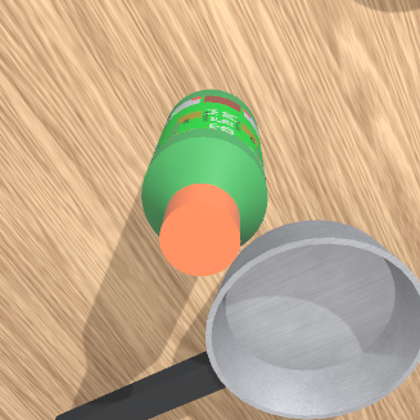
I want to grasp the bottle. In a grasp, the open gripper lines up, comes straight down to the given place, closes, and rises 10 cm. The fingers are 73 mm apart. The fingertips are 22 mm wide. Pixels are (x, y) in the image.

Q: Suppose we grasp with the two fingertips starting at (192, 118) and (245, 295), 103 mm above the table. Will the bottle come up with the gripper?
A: Yes
